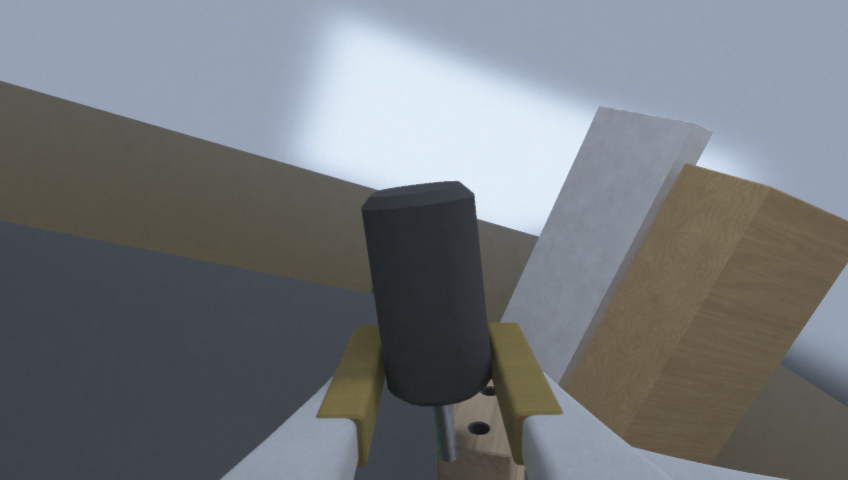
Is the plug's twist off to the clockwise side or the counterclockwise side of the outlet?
counterclockwise
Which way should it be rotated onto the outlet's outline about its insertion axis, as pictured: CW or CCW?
CW
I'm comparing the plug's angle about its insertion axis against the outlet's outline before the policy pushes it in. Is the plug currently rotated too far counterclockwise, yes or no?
Yes.
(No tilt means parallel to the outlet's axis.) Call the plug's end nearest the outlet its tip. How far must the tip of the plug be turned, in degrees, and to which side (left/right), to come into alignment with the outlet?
5 degrees, left
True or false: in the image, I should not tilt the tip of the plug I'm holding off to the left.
False
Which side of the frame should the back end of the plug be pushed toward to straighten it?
Right
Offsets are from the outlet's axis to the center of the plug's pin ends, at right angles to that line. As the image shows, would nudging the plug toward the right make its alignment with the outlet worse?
No
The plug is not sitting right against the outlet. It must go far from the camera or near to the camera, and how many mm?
Far from the camera, by 13 mm.
